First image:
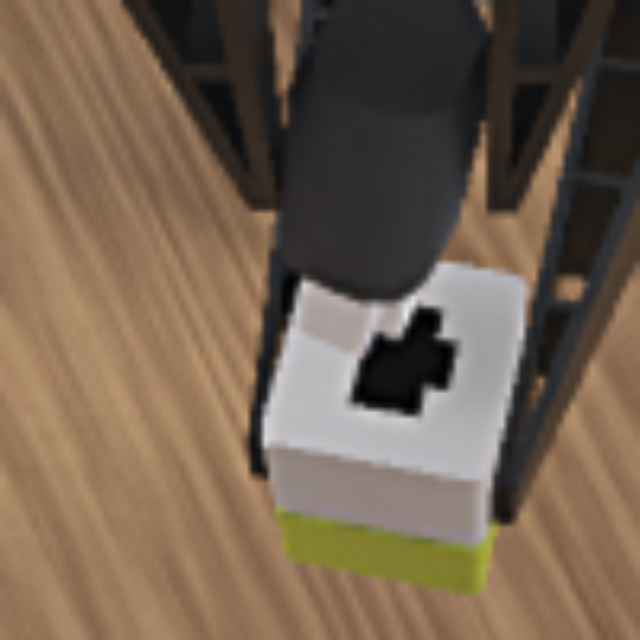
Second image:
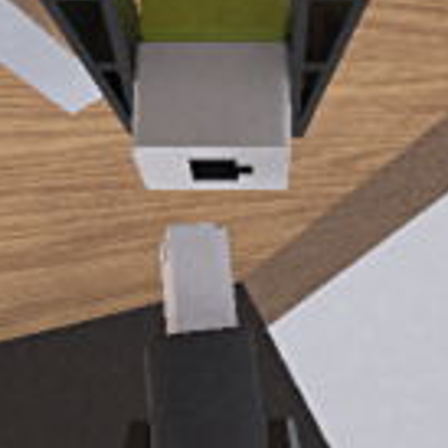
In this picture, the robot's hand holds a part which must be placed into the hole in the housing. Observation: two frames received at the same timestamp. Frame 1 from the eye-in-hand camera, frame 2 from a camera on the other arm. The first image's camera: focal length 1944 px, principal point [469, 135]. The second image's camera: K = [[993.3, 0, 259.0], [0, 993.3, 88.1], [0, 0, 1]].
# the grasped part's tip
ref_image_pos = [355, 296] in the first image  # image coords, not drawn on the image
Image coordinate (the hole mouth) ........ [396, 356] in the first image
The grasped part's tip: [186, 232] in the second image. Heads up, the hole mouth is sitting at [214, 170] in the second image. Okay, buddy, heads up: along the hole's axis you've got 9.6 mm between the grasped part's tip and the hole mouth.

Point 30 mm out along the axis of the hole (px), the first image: [388, 193]
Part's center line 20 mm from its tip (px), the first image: [373, 189]
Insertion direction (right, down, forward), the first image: [-0.01, 0.56, 0.83]
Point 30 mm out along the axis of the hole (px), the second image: [210, 378]
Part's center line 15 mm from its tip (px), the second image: [196, 337]
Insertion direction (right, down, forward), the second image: [0.00, -0.94, 0.35]
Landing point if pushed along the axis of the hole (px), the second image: [187, 169]
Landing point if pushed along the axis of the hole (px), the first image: [359, 343]
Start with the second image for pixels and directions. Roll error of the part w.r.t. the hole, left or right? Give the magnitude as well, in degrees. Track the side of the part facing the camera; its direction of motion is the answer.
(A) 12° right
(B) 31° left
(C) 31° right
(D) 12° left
A
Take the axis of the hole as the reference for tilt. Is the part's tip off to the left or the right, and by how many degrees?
The left, 7°
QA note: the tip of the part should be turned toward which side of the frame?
Right
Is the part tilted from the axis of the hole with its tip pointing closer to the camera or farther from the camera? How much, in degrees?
0°
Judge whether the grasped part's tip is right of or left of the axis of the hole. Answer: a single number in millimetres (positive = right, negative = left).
-4.0
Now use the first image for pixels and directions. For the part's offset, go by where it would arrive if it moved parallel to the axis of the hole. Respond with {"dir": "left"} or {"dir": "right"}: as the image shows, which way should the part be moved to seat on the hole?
{"dir": "right"}
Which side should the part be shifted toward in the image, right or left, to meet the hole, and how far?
Right, 3.6 mm
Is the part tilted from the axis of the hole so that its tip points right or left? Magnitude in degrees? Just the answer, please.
7° left
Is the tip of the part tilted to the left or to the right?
The tip is tilted to the left.
